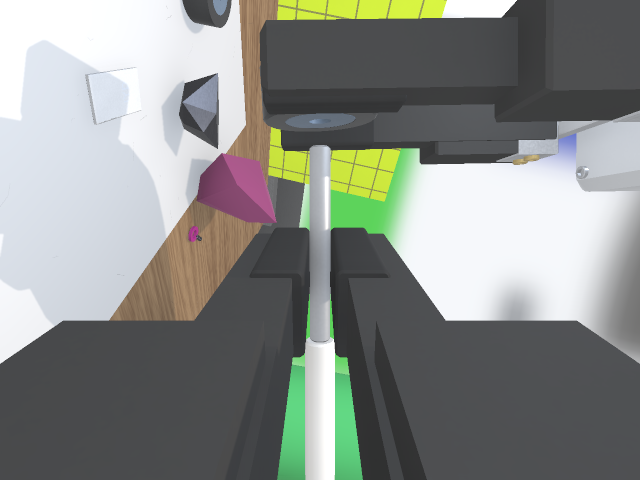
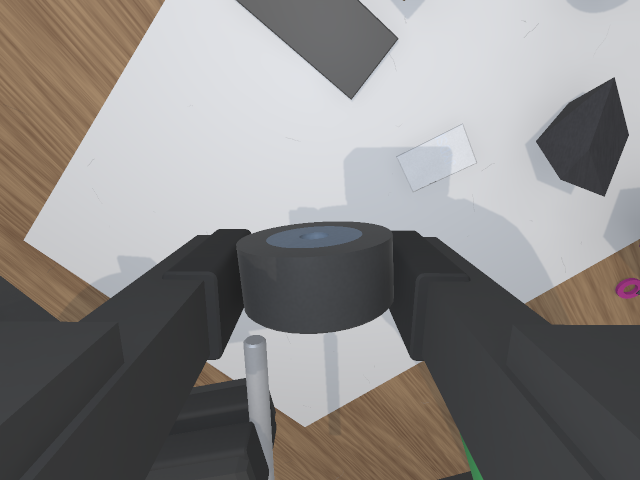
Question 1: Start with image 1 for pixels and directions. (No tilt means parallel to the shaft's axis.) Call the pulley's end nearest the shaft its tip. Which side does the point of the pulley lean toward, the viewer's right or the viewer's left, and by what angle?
The viewer's right, 3°
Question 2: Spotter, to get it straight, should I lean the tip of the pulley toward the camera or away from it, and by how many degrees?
Toward the camera, 3°
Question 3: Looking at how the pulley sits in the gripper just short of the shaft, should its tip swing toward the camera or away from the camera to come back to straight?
Its tip should swing 3° toward the camera.
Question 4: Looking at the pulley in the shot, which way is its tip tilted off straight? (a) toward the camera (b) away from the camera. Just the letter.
b
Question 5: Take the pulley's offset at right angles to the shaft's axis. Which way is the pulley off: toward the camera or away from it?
Away from the camera, 17.5 mm.
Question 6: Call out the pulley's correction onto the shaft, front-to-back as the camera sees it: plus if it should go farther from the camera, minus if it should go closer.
-17.5 mm
